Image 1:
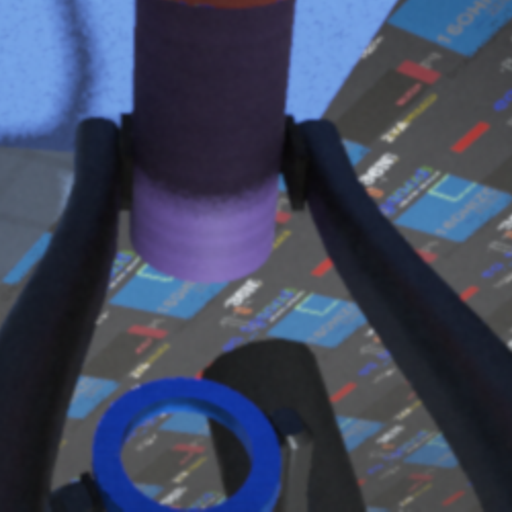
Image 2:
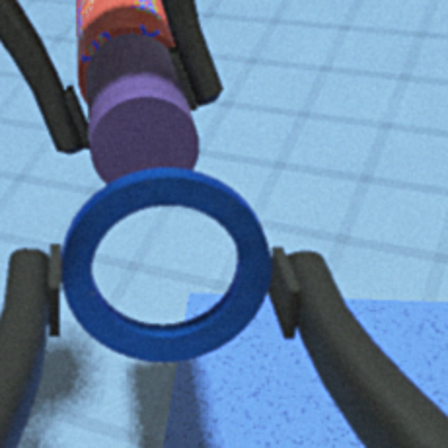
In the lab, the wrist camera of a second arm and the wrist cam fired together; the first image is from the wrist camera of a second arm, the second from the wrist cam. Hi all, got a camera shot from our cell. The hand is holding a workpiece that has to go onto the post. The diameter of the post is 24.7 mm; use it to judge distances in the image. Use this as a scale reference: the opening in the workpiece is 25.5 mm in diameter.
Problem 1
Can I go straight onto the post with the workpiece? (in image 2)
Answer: Yes. It's lined up and straight, so slide it straight on.
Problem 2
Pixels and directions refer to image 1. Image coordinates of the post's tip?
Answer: (200, 232)
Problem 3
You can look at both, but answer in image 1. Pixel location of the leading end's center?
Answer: (186, 449)
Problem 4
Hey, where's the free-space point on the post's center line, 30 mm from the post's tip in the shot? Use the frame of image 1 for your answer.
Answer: (193, 364)
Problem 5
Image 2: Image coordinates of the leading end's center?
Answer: (164, 261)
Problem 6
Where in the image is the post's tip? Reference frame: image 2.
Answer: (144, 148)
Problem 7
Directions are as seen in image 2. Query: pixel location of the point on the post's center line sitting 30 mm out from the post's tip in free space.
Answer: (155, 206)
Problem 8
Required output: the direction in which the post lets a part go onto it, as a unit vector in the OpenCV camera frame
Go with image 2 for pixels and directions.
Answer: [0.01, -0.35, 0.94]
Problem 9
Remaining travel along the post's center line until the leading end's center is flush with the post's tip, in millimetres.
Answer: 51.9 mm
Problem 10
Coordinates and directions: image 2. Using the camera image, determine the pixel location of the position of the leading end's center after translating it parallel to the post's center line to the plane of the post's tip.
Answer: (143, 148)
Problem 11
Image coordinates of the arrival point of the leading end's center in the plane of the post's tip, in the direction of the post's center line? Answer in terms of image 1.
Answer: (199, 232)
